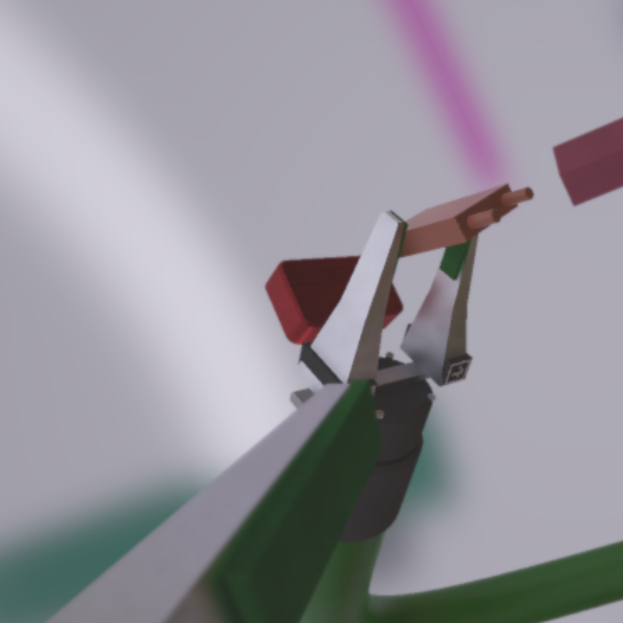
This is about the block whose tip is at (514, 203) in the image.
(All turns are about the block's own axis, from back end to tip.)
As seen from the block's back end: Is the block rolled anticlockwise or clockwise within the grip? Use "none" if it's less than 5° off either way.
Clockwise
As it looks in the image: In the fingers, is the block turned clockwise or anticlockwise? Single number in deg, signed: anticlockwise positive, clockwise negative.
+23
